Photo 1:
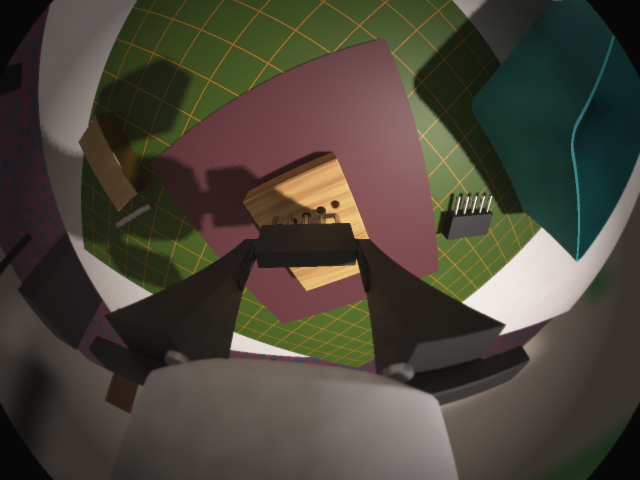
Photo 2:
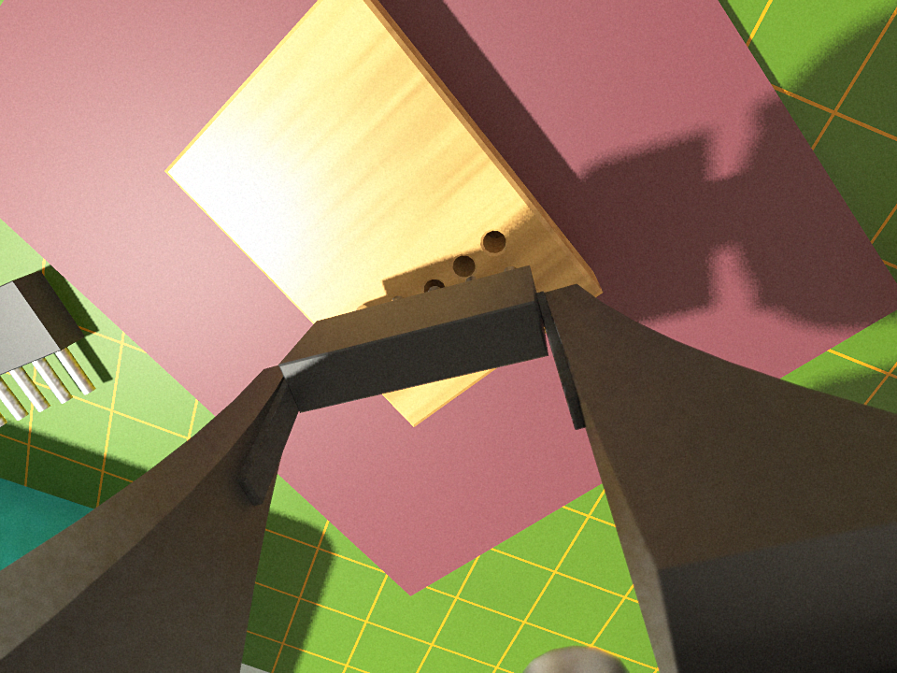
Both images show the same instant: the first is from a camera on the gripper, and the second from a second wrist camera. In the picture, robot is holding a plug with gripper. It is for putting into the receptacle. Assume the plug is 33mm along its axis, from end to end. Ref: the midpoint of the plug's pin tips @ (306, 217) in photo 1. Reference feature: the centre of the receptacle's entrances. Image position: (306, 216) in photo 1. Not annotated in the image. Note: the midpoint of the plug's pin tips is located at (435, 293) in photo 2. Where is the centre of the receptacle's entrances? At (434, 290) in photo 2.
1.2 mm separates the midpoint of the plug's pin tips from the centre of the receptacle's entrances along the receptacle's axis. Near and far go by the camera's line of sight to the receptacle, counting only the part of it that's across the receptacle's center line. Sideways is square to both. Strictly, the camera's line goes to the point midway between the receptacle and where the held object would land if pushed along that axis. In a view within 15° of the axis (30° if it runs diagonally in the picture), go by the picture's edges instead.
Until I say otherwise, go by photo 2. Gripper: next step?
Turn the plug 24 degrees counterclockwise, as seen from its tail end. Then push it straight in.
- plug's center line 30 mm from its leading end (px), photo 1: (306, 254)
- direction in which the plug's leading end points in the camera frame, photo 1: [-0.05, -0.59, 0.80]
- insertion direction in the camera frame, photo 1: [-0.06, -0.59, 0.81]
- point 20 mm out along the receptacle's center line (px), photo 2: (420, 326)
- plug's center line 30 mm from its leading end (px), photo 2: (412, 352)
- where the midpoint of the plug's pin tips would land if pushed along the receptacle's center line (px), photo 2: (436, 291)
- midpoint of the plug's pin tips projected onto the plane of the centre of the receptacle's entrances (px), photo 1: (306, 216)
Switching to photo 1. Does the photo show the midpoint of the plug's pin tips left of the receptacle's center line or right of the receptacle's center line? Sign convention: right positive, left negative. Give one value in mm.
-0.3
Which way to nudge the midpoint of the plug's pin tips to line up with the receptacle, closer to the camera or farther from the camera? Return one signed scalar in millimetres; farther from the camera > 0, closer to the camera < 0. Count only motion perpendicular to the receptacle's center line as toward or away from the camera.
0.3
